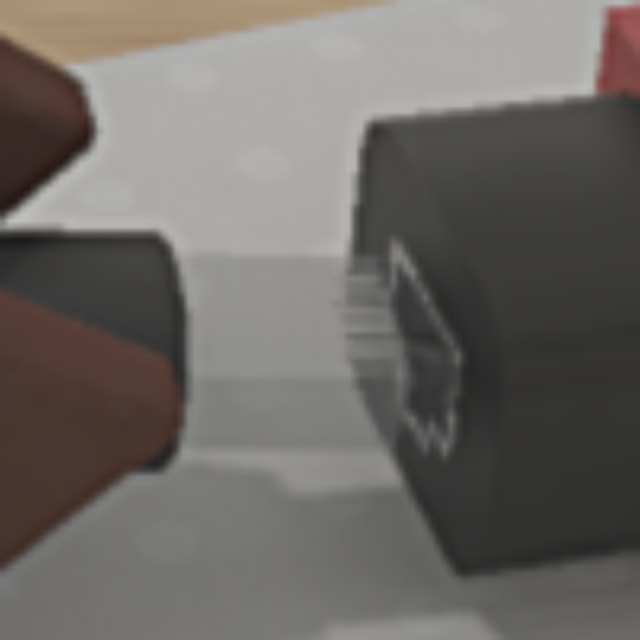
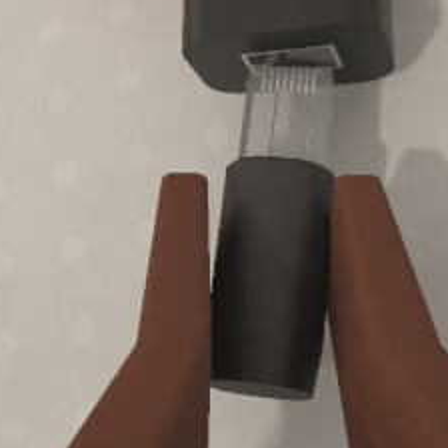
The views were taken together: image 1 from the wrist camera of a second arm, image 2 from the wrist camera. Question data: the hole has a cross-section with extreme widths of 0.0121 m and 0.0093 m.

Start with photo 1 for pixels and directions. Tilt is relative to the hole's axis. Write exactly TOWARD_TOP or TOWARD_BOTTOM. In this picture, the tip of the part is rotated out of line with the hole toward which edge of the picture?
TOWARD_BOTTOM
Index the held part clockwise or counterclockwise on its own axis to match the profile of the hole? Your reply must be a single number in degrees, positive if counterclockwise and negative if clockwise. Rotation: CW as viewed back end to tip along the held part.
+7
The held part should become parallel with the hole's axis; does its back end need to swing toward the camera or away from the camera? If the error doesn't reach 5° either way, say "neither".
neither
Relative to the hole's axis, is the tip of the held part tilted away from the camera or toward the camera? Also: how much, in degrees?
2° toward
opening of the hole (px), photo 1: x=421, y=347
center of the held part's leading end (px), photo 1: x=390, y=352
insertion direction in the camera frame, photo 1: [0.95, -0.15, 0.28]
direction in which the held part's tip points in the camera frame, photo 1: [0.97, -0.03, 0.26]
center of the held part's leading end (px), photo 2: x=292, y=74
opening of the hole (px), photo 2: x=292, y=60
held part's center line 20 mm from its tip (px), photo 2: x=278, y=208
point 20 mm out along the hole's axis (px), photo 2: x=295, y=195
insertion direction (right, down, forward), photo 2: [0.01, -0.95, 0.32]
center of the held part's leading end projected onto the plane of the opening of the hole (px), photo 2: x=291, y=61
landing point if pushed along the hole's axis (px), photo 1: x=420, y=348
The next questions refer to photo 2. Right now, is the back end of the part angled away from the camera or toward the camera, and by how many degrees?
Toward the camera, 3 degrees
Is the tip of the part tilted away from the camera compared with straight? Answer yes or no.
yes
